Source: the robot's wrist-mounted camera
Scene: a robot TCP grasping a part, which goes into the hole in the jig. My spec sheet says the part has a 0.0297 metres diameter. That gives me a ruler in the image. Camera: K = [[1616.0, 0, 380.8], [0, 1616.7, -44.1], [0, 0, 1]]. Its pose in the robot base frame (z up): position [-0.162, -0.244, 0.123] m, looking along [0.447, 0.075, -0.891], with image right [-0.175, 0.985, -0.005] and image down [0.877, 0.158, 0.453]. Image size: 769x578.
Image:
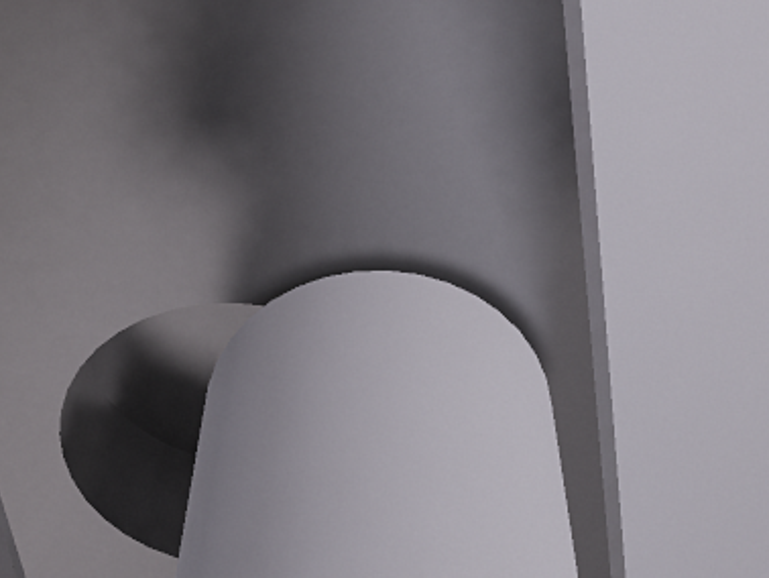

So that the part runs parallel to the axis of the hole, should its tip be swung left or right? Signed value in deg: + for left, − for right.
0.4
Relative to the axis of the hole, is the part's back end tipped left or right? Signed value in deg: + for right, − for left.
-0.4
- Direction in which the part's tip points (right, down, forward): [0.00, -0.36, 0.93]
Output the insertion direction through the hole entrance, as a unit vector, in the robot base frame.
[0.00, 0.00, -1.00]
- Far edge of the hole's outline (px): (229, 566)
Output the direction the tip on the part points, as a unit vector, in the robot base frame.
[0.10, 0.02, -0.99]
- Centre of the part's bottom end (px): (378, 420)
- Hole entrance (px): (234, 441)
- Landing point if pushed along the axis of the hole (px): (378, 398)
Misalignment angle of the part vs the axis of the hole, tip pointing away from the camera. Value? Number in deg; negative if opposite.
6.0
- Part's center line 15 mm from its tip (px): (377, 542)
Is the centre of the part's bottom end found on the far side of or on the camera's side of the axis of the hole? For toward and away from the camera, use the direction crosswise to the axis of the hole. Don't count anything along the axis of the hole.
Camera's side
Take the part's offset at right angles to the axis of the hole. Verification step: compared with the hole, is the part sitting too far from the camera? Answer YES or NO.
NO
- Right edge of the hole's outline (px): (408, 451)
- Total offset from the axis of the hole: 14 mm
